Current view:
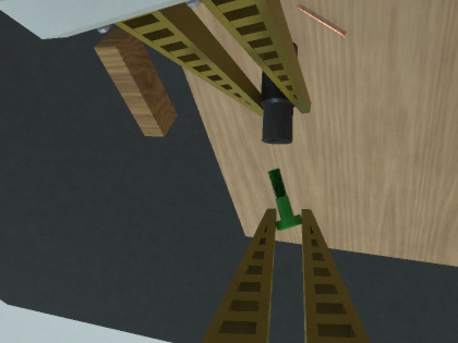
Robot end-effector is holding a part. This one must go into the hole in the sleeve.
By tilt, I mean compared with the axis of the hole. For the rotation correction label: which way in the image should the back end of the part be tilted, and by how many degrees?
Left, 18°
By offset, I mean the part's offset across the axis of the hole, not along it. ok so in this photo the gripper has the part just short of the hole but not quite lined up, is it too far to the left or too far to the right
too far to the left
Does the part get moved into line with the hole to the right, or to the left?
right
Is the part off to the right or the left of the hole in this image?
The left
